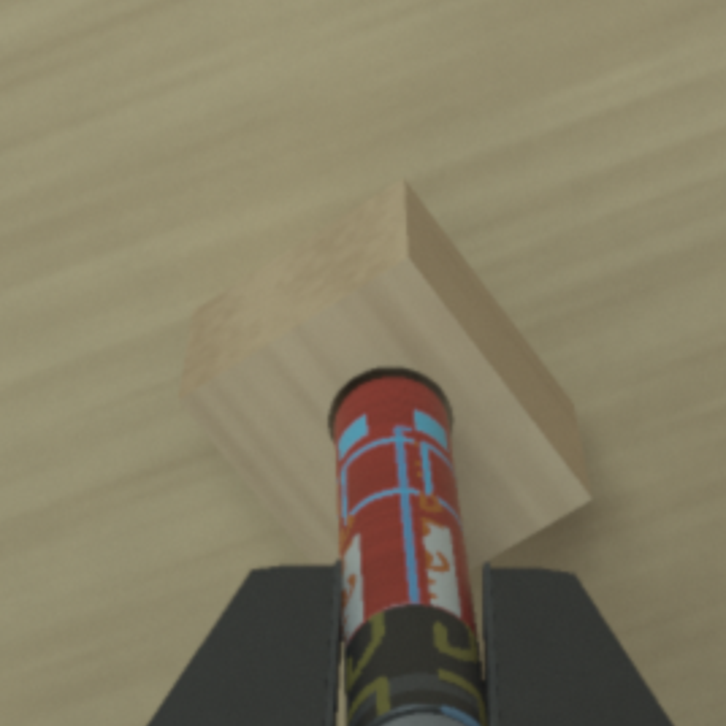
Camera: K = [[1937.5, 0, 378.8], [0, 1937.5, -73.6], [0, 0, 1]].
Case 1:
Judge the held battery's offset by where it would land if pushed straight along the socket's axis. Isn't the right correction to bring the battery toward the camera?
No
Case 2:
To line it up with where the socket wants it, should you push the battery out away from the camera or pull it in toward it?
Push out
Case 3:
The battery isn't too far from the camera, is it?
No, it isn't.
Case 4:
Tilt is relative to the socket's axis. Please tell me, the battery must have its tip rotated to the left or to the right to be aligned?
To the right.
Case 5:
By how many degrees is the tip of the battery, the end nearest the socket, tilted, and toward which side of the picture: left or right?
2° to the left
